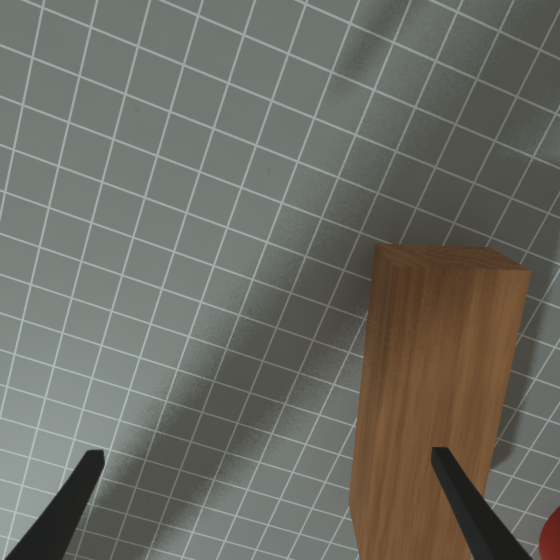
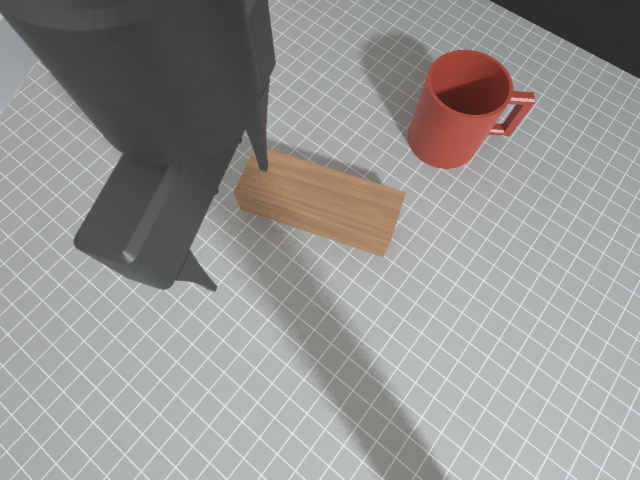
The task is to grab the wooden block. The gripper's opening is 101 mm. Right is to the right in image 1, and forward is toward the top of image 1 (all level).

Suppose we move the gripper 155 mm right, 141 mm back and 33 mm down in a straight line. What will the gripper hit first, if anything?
The mug
